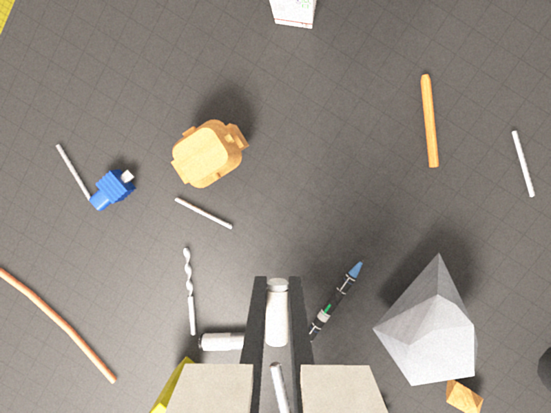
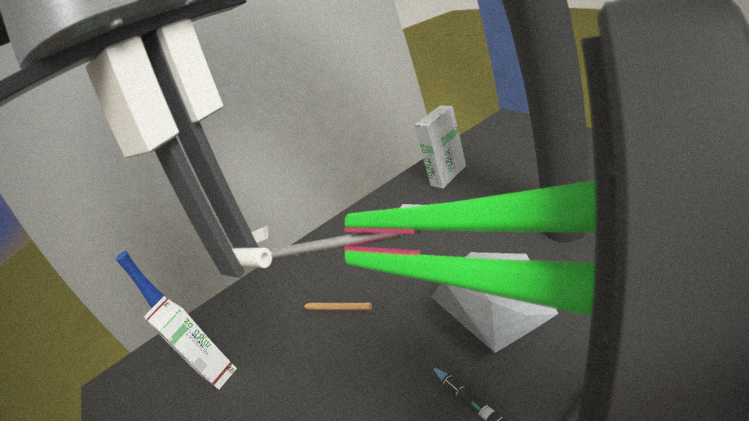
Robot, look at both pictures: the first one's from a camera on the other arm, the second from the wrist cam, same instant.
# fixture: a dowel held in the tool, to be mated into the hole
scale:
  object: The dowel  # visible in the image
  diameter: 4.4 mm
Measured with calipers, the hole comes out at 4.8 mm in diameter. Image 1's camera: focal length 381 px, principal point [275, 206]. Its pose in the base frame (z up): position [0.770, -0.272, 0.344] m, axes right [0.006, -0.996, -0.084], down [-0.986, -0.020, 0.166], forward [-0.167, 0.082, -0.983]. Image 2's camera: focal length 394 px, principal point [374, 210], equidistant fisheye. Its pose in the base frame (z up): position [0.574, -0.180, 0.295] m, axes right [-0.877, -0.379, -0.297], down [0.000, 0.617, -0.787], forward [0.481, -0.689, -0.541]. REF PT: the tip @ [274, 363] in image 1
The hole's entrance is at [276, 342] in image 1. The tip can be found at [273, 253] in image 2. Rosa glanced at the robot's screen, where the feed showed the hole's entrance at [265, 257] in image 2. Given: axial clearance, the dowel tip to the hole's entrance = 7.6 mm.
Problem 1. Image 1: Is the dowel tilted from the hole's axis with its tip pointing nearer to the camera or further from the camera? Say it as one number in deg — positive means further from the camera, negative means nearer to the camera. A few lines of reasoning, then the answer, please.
Tip at [274, 363]
10 mm back along its center line: [280, 388]
If it were straight, that would be at [274, 388]
The difference has a component of 0.2 px further from the camera
At about 1.4 px/mm, that's 0.2 / 1.4 = 0.1 mm
Its rear end leans asin(0.1 / 10) = 1° that way, so its tip points nearer to the camera
Final answer: -1
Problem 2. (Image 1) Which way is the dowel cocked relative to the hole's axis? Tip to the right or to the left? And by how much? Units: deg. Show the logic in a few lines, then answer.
Tip at [274, 363]
10 mm back along its center line: [280, 388]
If it were straight, that would be at [274, 388]
The difference has a component of 5.7 px to the right
At about 2.57 px/mm, that's 5.7 / 2.57 = 2.2 mm
Its rear end leans asin(2.2 / 10) = 13° that way, so its tip points to the left
Final answer: left, 13°
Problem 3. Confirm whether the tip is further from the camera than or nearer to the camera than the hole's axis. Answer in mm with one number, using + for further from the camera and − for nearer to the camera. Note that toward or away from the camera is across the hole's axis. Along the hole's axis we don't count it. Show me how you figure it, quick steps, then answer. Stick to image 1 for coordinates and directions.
Image 1: tip at [274, 363], hole at [276, 342]
Image 2: tip at [273, 253], hole at [265, 257]
Let g be the gap along the axis, d the offset away from image 1's camera, and s the offset to the right in image 1
s ≈ -0.7 mm
In image 1 it looks 8.0 mm out along the axis: 0.92 g - 0.4 d = 8.0
In image 2 it looks -1.7 mm across the axis (down is positive): 0.78 d - 0.63 s = -1.7
Solving: g = 7.5 mm, d = -2.7 mm
Final answer: -2.7
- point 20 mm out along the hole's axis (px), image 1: [276, 391]
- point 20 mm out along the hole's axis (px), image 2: [299, 258]
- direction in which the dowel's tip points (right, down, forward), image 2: [-0.92, 0.19, 0.35]
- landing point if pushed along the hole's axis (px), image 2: [261, 253]
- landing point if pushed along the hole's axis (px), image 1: [274, 345]
